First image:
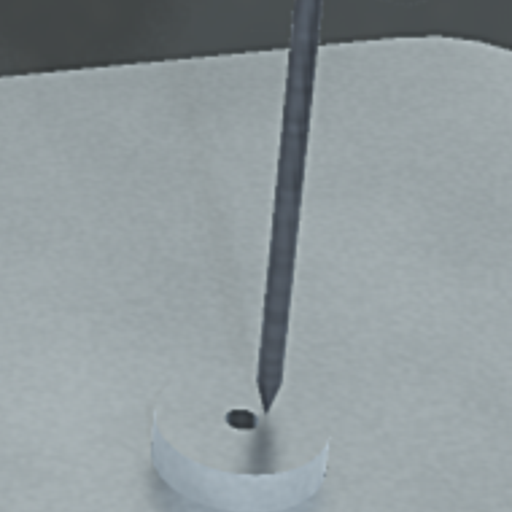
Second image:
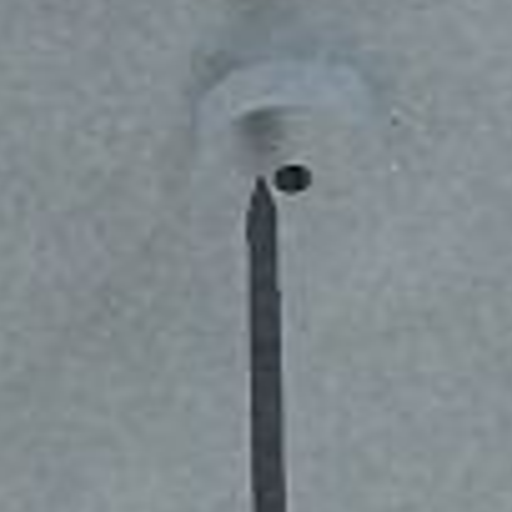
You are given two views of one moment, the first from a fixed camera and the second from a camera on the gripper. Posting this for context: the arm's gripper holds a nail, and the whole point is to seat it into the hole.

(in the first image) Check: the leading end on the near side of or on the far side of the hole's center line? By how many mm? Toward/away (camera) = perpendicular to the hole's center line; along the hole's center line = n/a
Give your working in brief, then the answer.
The first image: leading end at (266, 412), hole at (241, 419)
The second image: leading end at (261, 176), hole at (292, 179)
Let g be the gap along the axis, d the offset away from the first image's camera, and s the offset to the right in the first image
s ≈ 1.7 mm
In the first image it looks 0.8 mm out along the axis: 0.79 g + 0.61 d = 0.8
In the second image it looks -2.0 mm across the axis (right is positive): -0.72 d - 0.69 s = -2.0
Solving: g = 0.1 mm, d = 1.1 mm
Answer: 1.1 mm to the far side

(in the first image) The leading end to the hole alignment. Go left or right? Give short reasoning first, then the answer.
Leading end at (266, 412), hole at (241, 419)
Gap along the axis ≈ 0.2 mm
Pushed straight in, it lands at (265, 413)
Its miss has a component of 23.4 px right
Scale that way ≈ 13.47 px/mm
Offset = 23.4 / 13.47 = 1.7 mm
Answer: left

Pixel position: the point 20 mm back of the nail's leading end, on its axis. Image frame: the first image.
(288, 193)

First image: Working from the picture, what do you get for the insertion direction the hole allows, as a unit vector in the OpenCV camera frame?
[0.03, 0.87, 0.48]

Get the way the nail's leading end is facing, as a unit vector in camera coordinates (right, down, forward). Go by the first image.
[0.03, 0.87, 0.48]

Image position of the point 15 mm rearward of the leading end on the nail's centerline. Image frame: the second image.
(265, 368)

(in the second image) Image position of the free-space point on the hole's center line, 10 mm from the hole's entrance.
(296, 304)

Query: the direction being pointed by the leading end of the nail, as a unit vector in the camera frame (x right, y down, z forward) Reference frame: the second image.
[-0.02, -0.90, 0.43]

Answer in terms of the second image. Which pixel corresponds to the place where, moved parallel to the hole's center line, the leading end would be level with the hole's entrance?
(261, 174)
